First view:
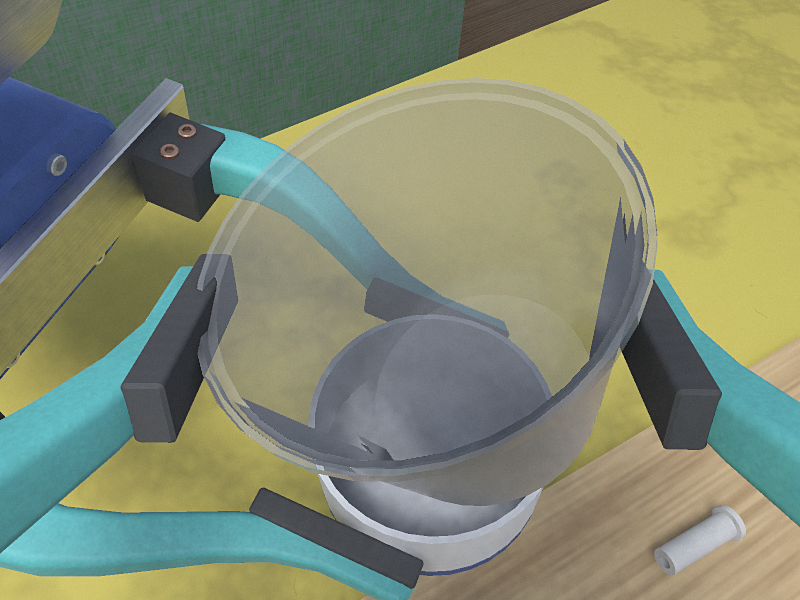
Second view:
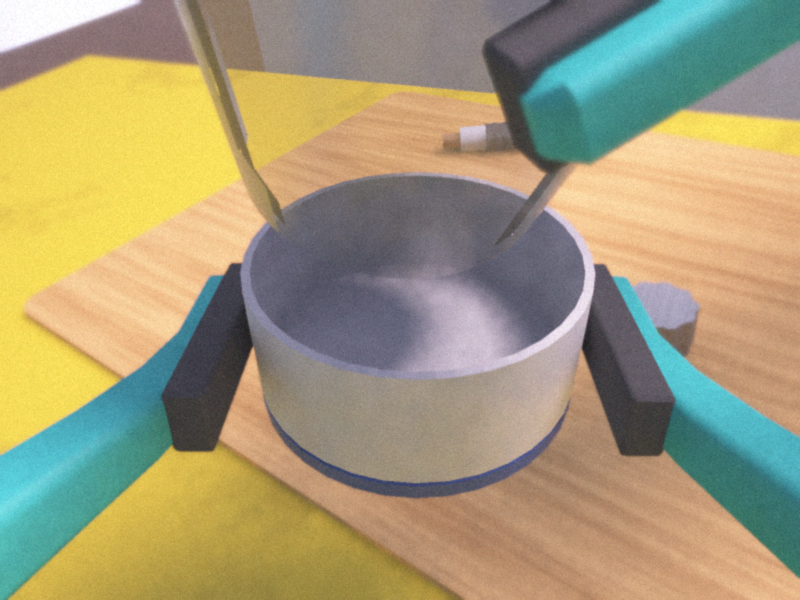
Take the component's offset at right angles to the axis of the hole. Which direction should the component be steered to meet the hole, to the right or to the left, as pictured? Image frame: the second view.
It should be steered to the right.

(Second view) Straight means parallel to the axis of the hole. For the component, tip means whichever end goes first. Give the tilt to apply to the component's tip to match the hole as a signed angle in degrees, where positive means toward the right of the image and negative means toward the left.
+7.7°

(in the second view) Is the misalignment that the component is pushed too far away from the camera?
Yes

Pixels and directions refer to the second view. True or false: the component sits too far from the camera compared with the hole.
True

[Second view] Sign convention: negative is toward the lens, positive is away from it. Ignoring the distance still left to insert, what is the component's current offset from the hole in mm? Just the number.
8.3

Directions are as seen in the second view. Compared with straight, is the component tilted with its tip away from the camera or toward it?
It's tilted with its tip away from the camera.
